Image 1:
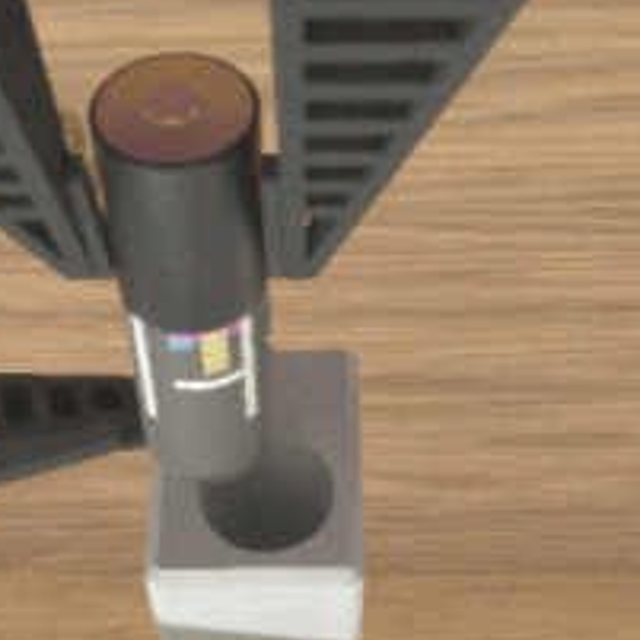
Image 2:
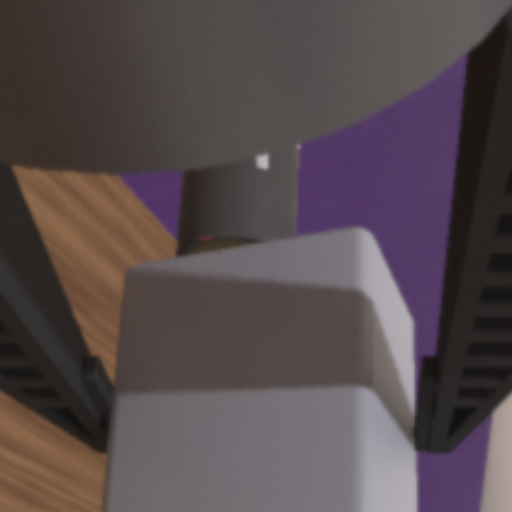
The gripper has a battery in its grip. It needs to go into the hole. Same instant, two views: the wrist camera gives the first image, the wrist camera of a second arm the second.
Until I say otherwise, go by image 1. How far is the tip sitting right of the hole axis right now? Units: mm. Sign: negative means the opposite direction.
-8

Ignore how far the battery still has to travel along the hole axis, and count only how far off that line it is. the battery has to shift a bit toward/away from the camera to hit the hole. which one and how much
toward, 12 mm

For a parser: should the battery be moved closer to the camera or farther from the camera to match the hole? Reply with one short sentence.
It should be moved closer to the camera.
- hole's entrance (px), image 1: (266, 491)
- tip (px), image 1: (210, 429)
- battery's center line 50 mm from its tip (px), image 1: (187, 219)
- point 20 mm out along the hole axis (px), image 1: (262, 419)
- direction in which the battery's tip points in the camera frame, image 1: [0.00, 0.62, 0.78]
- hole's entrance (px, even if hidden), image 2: (314, 290)
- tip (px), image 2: (235, 271)
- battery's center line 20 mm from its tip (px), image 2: (240, 178)
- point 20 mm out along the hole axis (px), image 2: (316, 198)
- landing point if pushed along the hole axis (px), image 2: (235, 272)
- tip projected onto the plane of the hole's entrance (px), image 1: (210, 430)

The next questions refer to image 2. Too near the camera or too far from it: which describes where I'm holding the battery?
Too near the camera.
